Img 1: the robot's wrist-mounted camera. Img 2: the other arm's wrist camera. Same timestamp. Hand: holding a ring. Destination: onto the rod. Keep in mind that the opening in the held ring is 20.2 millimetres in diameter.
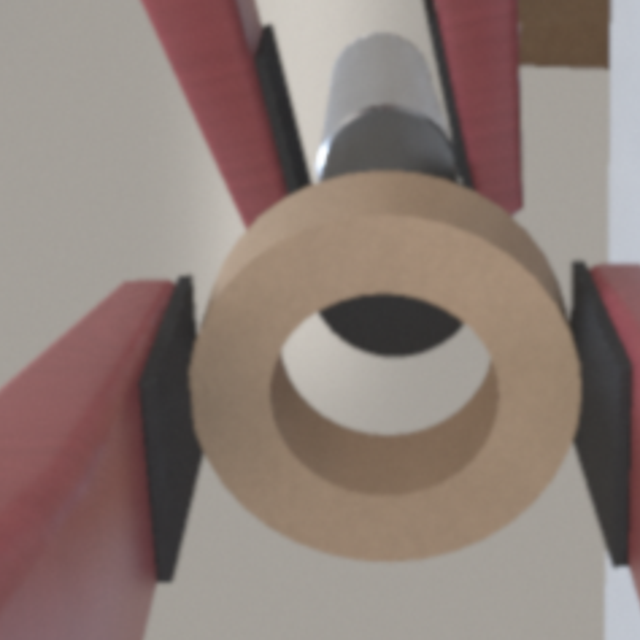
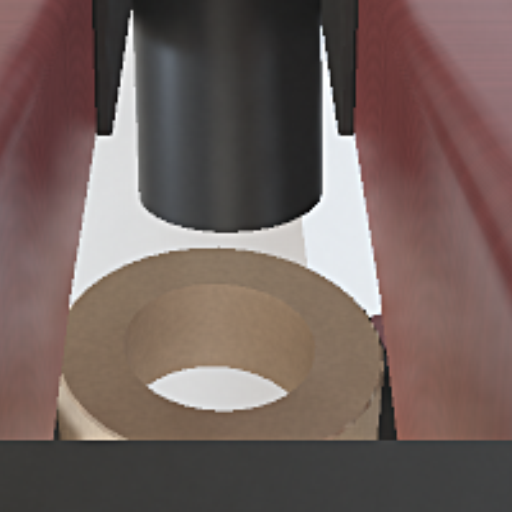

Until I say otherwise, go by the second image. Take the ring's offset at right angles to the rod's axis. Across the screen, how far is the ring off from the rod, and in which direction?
1 mm to the left
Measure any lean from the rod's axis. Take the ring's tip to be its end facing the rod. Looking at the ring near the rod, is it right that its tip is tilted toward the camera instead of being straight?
Yes
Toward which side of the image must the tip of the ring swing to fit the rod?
Left
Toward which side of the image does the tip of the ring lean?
Right
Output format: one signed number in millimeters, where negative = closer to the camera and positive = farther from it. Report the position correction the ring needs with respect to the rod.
-1
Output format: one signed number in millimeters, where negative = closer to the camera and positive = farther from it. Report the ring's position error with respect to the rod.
1
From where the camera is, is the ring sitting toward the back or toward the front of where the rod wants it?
back
